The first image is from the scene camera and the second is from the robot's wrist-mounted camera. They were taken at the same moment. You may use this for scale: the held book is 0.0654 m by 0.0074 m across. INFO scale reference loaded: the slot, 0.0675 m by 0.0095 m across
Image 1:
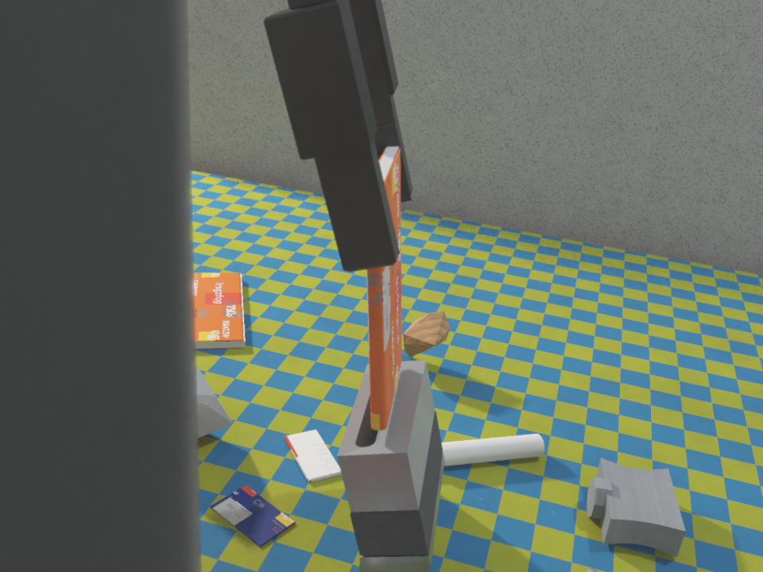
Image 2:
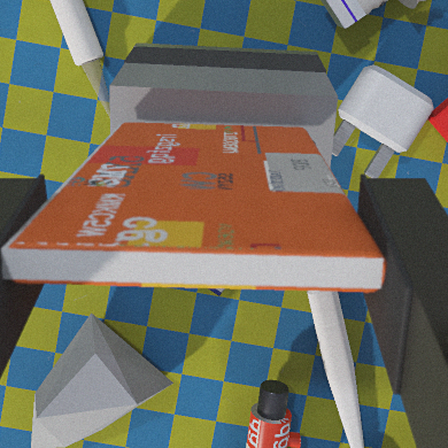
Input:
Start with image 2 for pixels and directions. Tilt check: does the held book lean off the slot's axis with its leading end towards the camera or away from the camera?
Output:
Away
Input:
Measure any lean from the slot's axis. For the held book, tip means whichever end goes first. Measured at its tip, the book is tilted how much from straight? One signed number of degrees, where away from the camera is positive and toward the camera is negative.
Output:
+9°
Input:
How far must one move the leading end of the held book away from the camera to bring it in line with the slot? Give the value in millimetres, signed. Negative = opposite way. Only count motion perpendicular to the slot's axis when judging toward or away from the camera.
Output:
+6
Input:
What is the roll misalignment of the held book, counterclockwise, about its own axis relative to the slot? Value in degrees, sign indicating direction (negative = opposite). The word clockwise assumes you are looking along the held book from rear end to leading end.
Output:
+1
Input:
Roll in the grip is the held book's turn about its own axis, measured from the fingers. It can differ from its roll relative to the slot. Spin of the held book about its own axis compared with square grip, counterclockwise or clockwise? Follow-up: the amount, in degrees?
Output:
2° clockwise
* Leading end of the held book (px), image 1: (387, 391)
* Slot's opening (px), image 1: (375, 404)
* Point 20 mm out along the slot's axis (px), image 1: (368, 370)
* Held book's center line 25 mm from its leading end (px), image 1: (386, 347)
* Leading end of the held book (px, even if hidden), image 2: (213, 134)
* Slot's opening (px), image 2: (222, 146)
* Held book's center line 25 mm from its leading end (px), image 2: (211, 151)
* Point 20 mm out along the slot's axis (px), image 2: (221, 168)
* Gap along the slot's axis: 5 mm
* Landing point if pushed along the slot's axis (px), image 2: (214, 129)
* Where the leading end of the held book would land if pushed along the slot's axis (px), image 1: (389, 400)
